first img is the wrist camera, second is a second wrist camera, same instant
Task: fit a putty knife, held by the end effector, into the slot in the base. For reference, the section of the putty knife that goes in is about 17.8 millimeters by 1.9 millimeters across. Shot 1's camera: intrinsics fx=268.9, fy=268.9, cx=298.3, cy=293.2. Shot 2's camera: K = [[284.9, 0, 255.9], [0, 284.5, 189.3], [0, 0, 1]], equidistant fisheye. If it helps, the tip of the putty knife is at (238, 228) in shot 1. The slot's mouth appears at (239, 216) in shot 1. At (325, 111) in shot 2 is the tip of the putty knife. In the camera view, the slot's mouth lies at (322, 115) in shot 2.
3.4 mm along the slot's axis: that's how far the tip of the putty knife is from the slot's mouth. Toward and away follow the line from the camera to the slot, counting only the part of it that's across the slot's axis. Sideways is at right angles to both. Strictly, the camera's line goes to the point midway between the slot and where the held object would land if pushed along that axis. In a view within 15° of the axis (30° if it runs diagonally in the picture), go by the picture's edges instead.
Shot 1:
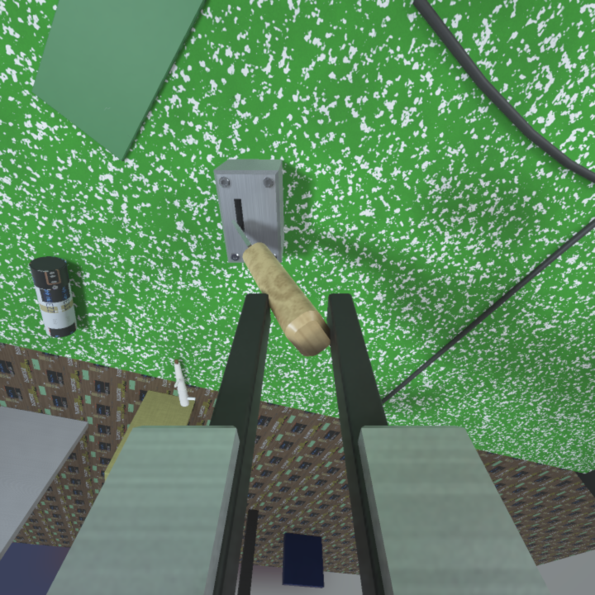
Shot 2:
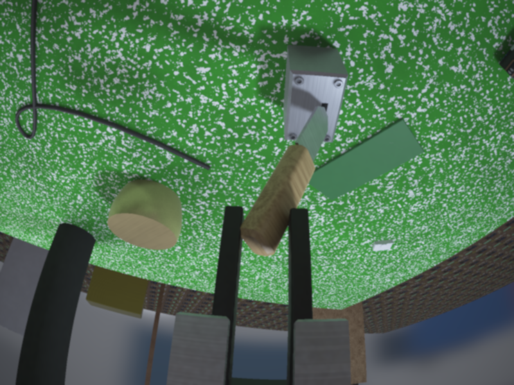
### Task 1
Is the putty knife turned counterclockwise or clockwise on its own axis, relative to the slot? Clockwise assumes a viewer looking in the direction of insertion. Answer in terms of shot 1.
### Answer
Counterclockwise
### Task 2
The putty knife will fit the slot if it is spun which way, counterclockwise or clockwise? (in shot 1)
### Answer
clockwise
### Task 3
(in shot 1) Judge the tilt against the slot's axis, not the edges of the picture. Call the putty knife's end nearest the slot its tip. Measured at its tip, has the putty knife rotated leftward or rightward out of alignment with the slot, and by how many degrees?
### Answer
Leftward, 19°
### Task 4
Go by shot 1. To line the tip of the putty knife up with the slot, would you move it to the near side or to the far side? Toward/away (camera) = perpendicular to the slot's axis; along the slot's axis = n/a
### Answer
Near side
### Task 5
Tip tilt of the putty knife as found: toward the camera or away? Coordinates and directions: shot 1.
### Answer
As found, the tip is tilted 13° away from the camera.
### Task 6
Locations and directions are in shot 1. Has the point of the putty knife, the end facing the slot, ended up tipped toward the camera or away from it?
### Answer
Away from it
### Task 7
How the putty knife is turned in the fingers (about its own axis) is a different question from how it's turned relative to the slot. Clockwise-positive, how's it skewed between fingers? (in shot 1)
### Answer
-28°
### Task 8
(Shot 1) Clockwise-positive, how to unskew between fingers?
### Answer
+28°
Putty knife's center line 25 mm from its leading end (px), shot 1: (250, 244)
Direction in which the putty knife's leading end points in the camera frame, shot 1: [-0.39, -0.52, 0.76]
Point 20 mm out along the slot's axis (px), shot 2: (326, 136)
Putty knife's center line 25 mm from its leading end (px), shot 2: (313, 135)
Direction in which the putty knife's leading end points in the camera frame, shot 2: [0.44, -0.72, 0.54]
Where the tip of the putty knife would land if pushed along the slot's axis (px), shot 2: (324, 108)
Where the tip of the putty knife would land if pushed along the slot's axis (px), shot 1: (240, 226)
